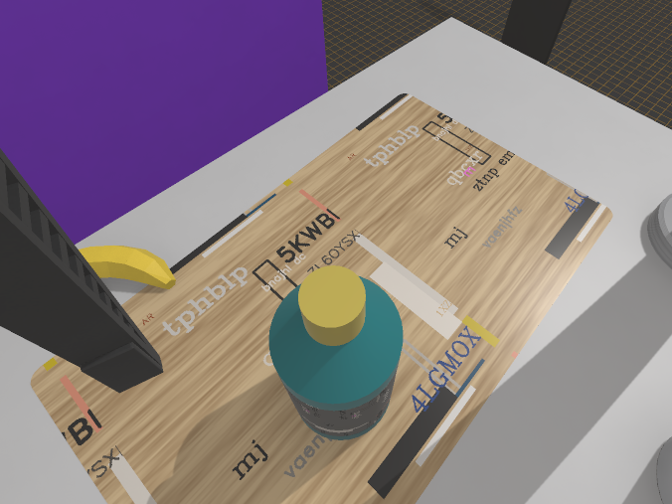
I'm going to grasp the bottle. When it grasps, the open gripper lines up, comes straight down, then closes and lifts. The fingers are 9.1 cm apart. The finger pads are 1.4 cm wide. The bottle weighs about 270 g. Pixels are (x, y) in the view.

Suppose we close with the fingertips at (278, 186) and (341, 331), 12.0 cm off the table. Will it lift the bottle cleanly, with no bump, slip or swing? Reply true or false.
false
